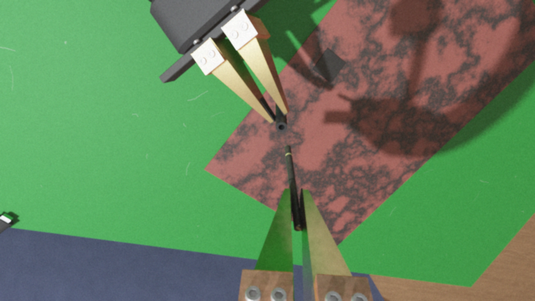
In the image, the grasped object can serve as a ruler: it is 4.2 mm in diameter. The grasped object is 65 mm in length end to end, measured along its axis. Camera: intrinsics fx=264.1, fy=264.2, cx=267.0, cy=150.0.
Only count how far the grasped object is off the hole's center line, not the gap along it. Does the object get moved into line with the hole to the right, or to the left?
left
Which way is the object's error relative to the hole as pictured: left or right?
Right
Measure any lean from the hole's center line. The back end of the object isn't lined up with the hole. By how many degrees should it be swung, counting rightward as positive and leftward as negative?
-2°
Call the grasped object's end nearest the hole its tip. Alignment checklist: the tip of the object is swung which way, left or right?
left
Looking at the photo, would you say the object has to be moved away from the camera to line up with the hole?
No
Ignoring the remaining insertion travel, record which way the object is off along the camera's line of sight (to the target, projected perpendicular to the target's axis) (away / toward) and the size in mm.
Away, 5 mm
